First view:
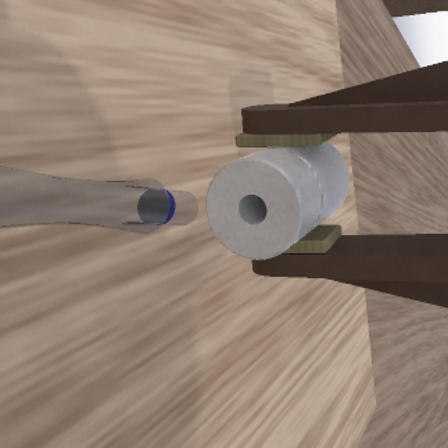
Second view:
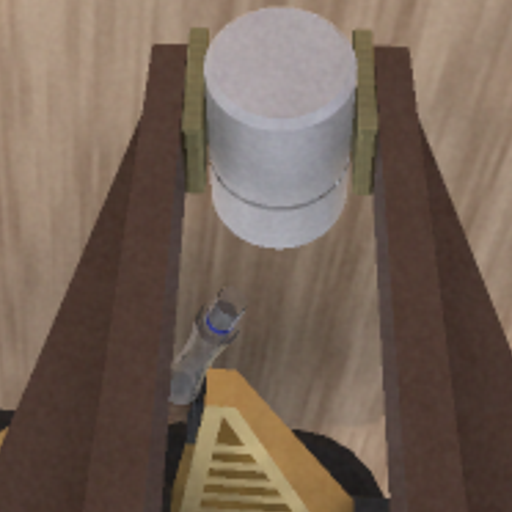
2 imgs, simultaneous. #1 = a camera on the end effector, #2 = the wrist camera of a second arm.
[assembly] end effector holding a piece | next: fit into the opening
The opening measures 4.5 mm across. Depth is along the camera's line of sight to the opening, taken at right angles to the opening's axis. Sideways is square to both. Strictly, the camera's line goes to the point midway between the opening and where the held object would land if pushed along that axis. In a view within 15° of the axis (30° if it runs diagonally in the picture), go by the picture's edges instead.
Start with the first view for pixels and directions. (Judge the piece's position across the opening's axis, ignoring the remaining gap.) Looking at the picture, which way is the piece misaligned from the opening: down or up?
Up
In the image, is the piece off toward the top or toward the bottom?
Top
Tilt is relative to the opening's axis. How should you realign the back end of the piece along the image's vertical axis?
Tilt it down
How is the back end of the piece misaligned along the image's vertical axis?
Tilted up
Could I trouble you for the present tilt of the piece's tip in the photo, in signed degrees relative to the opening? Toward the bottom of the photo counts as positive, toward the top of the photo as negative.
+15°
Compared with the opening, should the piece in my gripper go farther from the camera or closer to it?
It should go farther from the camera.
